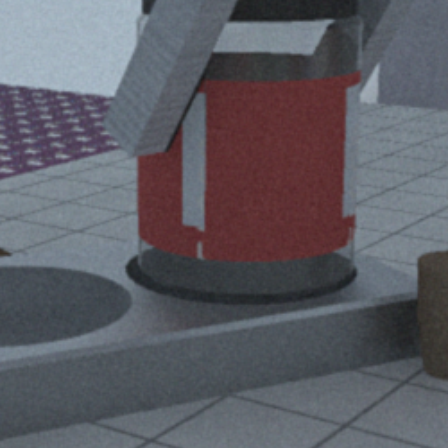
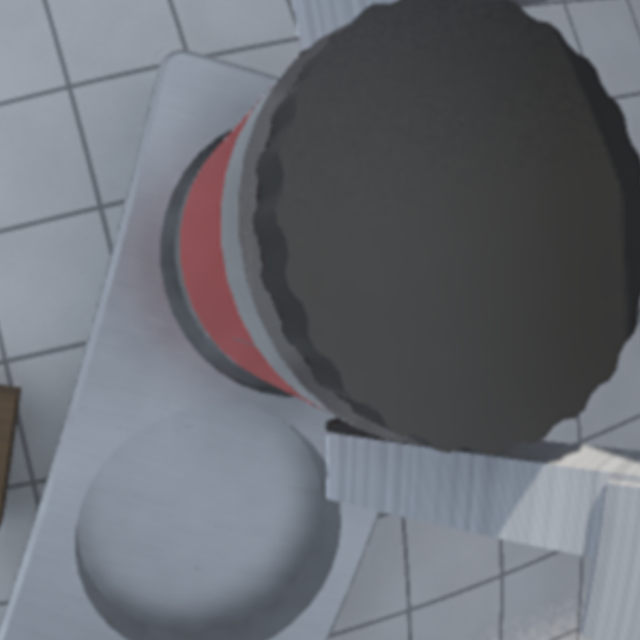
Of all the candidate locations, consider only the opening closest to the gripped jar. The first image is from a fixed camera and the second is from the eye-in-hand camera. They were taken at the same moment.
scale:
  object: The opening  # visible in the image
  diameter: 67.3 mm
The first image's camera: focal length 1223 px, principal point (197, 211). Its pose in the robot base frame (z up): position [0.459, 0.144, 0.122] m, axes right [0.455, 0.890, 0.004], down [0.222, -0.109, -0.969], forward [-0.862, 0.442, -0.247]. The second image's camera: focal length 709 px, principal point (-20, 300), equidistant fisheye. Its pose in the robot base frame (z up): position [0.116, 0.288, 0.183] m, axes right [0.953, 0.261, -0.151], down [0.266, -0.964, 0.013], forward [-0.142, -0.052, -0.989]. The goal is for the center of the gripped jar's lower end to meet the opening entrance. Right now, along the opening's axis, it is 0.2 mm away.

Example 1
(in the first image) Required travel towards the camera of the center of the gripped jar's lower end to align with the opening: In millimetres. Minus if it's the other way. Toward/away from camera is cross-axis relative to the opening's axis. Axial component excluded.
0
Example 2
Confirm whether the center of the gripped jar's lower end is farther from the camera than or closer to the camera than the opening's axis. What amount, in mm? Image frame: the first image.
0 mm
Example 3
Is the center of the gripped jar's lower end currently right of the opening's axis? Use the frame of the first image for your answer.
Yes
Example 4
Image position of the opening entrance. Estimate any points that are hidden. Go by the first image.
(241, 267)
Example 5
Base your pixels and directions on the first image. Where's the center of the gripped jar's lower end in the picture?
(245, 267)
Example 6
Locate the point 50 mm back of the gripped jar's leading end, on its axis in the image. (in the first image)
(247, 96)
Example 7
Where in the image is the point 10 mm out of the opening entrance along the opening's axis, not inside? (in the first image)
(241, 234)
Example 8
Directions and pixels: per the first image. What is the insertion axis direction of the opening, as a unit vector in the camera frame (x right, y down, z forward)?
[0.00, 0.97, 0.25]
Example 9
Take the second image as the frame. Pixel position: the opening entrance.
(298, 254)
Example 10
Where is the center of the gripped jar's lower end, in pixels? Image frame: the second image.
(302, 250)
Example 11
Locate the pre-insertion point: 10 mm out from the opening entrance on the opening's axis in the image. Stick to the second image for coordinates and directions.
(311, 252)
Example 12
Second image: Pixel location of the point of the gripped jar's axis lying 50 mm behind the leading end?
(386, 234)
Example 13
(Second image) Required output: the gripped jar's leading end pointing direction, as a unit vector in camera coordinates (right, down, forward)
[0.15, -0.01, 0.99]
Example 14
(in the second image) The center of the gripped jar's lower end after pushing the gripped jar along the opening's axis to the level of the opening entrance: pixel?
(302, 250)
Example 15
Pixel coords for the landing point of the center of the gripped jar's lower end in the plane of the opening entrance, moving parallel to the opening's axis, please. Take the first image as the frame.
(245, 267)
